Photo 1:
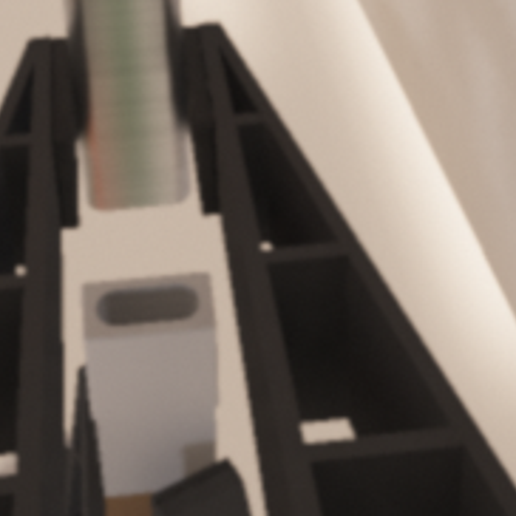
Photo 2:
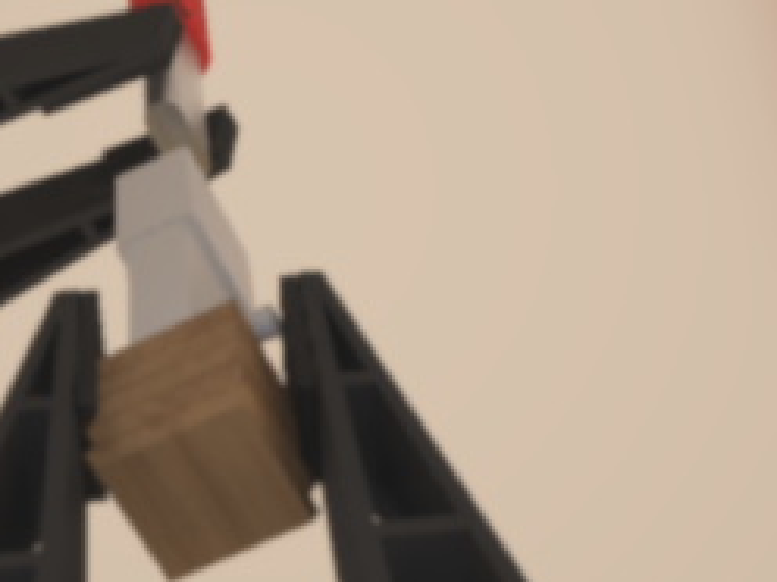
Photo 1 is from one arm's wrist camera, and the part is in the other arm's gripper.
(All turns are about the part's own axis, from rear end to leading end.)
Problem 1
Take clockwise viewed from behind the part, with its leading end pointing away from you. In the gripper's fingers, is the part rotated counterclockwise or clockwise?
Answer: counterclockwise

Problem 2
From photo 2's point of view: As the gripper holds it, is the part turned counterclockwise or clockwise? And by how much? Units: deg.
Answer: 23° counterclockwise
